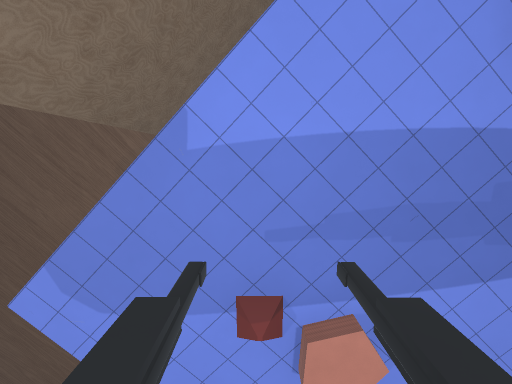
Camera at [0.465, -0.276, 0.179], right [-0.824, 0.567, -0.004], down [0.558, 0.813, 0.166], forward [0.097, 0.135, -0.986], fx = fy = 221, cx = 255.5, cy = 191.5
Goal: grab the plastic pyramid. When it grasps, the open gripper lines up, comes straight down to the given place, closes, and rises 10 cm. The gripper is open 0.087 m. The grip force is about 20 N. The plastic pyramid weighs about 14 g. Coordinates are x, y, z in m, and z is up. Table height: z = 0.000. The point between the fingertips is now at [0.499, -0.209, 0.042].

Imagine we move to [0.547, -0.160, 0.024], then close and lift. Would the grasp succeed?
No.

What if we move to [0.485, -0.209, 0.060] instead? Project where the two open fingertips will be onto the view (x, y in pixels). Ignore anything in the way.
[218, 271] and [367, 271]

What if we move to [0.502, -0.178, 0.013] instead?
[234, 280] and [340, 280]

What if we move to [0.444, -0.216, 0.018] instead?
[266, 205] and [383, 205]
